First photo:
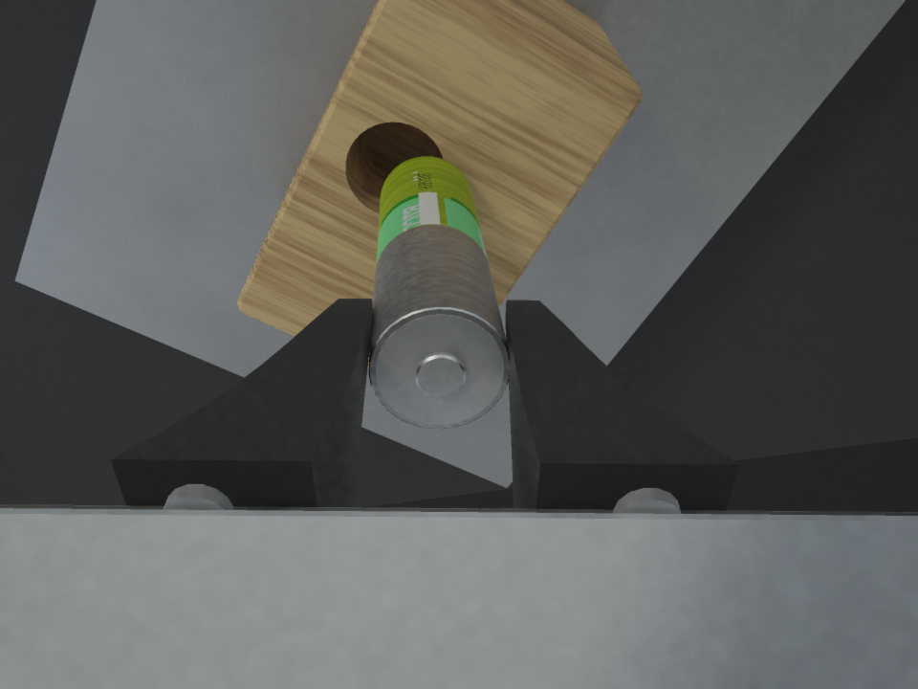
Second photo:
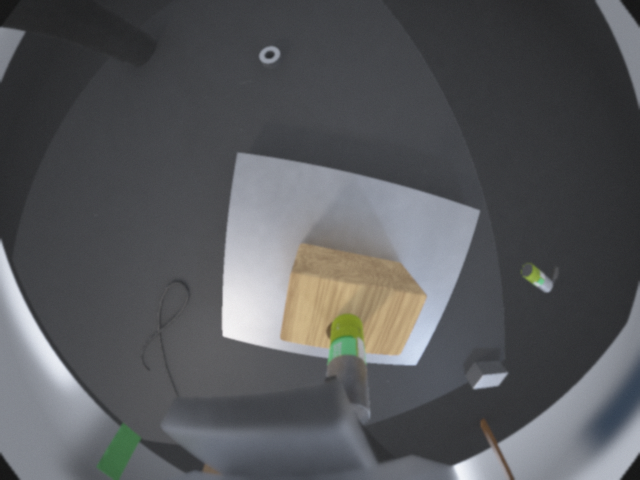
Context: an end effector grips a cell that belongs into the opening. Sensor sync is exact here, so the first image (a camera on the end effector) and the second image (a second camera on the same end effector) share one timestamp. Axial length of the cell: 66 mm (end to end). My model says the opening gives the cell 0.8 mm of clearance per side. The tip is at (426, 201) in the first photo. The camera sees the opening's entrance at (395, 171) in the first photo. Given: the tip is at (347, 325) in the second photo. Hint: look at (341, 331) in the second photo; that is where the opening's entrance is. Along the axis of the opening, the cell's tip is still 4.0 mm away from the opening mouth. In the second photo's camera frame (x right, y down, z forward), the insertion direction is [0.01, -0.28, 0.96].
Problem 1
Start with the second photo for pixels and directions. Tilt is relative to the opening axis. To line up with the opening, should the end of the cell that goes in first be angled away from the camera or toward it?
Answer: toward

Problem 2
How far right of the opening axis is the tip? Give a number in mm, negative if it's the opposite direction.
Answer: +3.6

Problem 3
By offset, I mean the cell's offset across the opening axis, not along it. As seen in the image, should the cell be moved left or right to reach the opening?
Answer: Left

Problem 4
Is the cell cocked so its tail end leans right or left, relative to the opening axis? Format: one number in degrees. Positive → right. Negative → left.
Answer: -5

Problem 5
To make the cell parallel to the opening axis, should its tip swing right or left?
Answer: left

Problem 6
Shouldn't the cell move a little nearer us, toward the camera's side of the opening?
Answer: No

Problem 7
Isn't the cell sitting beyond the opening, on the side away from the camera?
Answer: No
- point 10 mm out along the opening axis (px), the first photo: (391, 191)
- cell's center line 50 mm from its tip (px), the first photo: (435, 317)
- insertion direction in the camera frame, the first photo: [0.00, -0.56, 0.83]
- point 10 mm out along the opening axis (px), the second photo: (343, 341)
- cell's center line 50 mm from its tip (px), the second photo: (346, 389)
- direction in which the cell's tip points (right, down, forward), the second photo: [0.10, -0.24, 0.97]
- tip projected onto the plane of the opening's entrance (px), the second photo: (346, 322)
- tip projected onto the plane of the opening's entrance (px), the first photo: (427, 193)
